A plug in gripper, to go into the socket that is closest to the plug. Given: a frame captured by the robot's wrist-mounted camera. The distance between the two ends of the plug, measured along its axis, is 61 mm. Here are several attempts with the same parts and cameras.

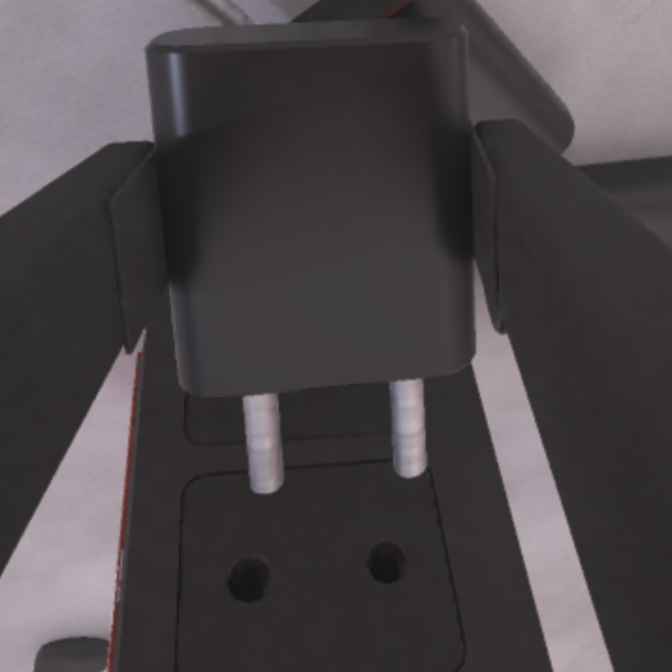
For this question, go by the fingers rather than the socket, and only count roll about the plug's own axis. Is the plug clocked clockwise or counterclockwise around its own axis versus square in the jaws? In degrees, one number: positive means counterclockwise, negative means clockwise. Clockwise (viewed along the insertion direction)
0

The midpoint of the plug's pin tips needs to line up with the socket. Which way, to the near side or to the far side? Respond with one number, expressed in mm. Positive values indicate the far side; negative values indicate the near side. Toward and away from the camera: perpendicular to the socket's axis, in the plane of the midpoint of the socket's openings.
-5.1
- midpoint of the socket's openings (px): [320, 569]

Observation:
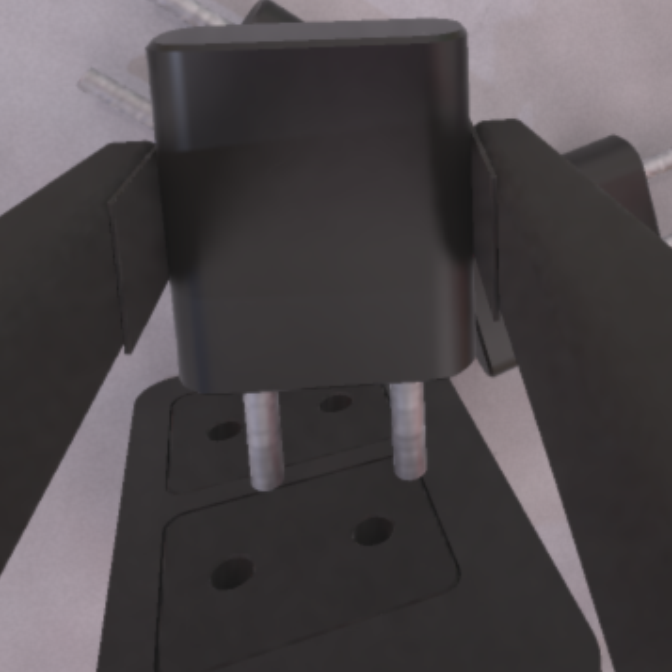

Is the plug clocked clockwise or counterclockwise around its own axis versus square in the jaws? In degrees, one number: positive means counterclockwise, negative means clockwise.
-3

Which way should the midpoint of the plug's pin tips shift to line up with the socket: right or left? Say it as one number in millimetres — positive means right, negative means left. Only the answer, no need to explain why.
-5.8
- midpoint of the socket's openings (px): [304, 549]

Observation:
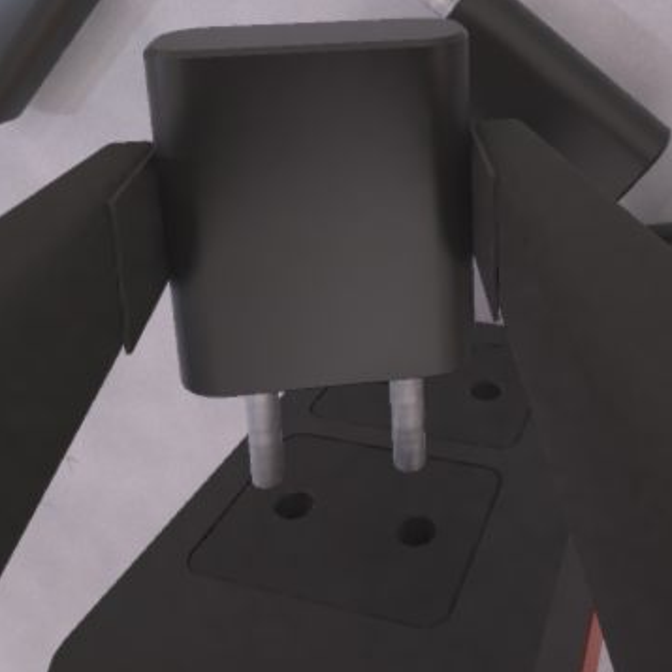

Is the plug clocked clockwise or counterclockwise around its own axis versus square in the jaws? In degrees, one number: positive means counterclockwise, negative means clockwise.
0

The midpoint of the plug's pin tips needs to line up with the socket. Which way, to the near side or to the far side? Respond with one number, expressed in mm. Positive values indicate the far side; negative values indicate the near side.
3.0

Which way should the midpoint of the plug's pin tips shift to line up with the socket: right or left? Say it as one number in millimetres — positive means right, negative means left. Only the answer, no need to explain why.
1.5
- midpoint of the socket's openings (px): [354, 515]

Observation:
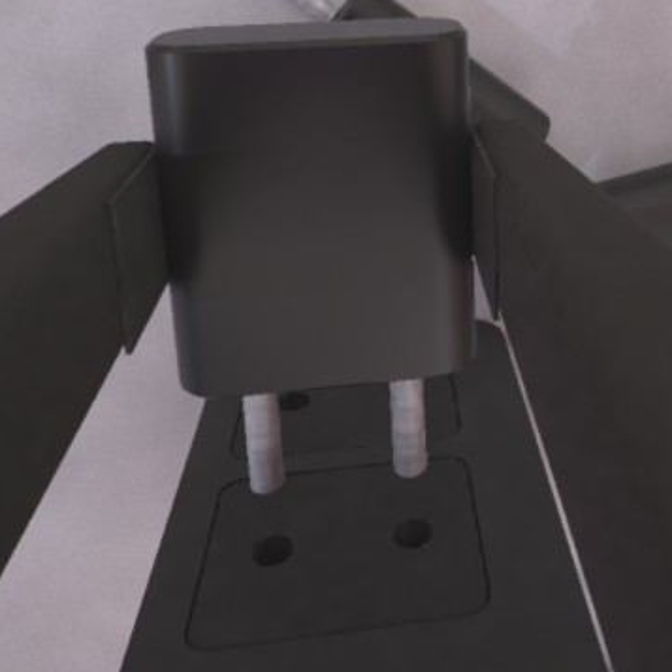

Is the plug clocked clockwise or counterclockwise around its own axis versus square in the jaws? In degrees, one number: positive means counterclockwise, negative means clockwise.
0

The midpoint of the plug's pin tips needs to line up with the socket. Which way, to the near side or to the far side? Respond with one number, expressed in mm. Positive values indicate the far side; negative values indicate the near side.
0.0

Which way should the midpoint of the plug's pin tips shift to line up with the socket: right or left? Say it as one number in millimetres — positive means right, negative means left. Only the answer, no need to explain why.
0.0
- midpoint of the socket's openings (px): [343, 539]

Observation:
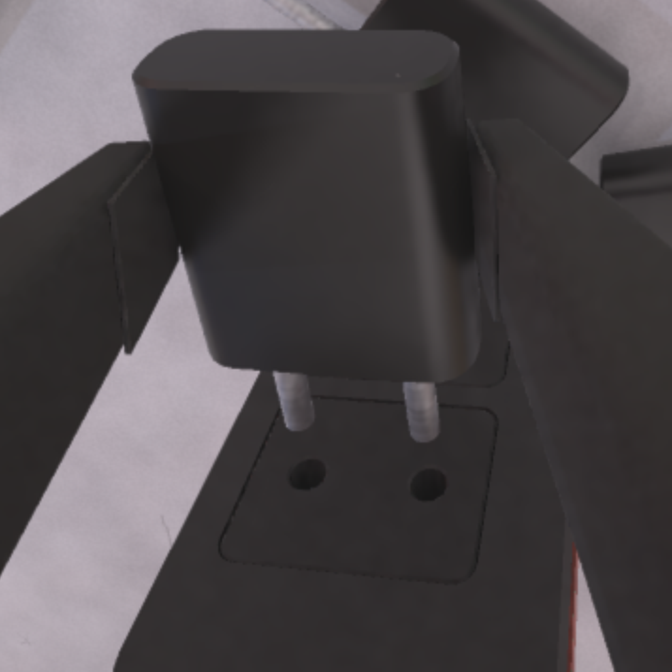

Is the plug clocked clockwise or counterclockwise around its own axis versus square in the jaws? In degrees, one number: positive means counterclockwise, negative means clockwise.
-16

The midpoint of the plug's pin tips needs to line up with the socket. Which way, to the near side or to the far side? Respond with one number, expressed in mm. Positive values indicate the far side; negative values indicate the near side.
0.2

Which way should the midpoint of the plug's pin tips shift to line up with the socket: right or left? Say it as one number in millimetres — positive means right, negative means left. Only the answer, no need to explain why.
-0.4
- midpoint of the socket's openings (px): [367, 477]

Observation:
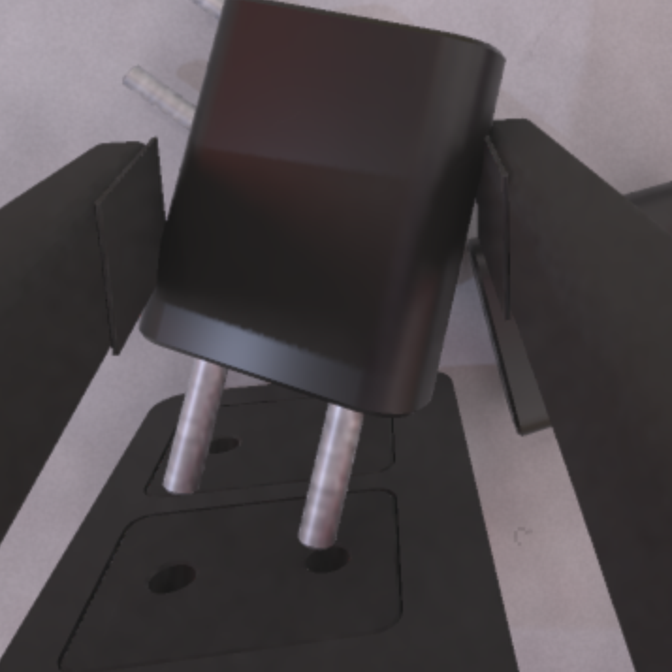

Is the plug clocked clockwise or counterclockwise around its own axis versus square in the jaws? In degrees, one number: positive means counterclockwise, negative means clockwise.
-23

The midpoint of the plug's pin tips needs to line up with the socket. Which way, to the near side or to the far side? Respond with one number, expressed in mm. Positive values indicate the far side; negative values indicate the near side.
4.5

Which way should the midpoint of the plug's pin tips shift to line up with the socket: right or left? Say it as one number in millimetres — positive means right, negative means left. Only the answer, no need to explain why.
0.2
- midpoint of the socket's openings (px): [250, 566]

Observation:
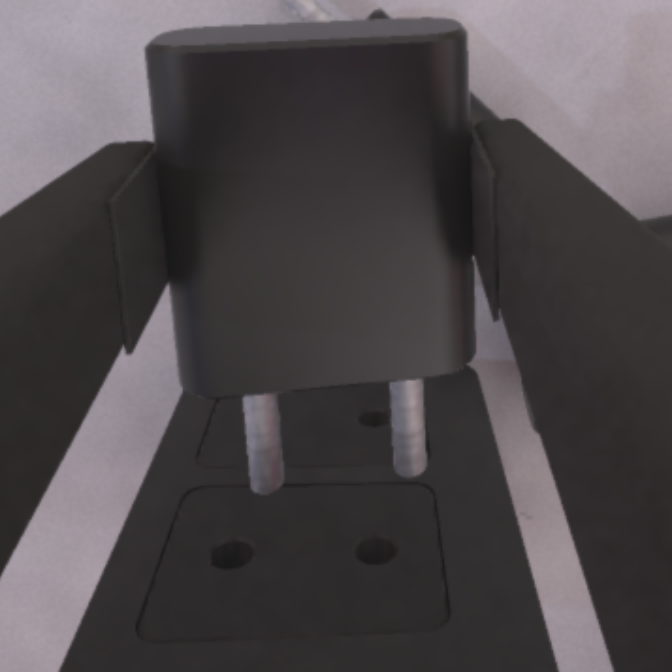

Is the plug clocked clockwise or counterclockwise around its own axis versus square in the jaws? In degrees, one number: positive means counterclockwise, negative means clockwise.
0

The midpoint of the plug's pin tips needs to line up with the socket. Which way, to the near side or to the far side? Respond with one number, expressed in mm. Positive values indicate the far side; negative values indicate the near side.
-0.2

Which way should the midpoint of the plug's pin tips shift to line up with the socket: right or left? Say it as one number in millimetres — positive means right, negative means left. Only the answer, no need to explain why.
-4.1
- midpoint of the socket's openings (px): [304, 550]

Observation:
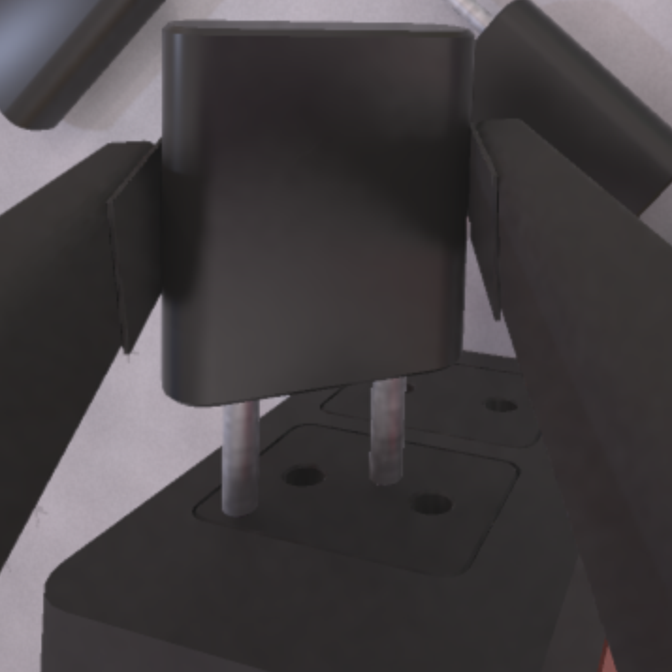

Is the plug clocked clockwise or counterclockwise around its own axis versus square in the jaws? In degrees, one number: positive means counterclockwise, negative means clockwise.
15

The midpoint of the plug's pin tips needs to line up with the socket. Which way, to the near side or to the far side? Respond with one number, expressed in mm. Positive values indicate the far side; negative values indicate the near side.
4.6

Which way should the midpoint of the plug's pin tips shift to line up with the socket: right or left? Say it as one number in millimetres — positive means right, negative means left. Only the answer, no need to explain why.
6.7
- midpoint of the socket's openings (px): [366, 487]
